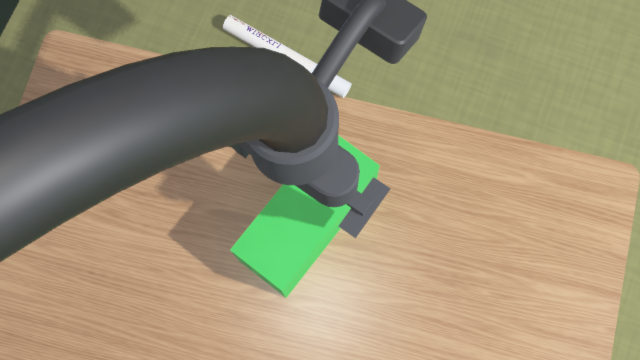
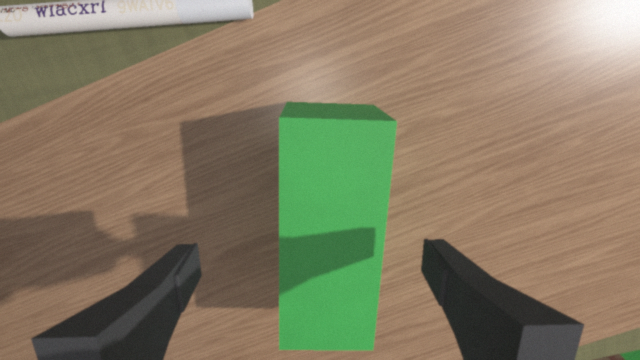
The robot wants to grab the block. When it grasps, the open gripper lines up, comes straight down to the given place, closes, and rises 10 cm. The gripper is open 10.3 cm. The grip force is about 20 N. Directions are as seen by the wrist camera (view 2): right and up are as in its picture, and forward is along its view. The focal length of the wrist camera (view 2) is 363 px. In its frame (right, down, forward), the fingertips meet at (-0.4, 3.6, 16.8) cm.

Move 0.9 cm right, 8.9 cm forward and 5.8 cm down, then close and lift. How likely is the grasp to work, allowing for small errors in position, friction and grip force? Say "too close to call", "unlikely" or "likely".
too close to call

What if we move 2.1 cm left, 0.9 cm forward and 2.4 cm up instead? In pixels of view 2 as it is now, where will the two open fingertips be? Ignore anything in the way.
(164, 206) and (375, 202)

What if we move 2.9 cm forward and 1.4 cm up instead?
(218, 222) and (406, 219)
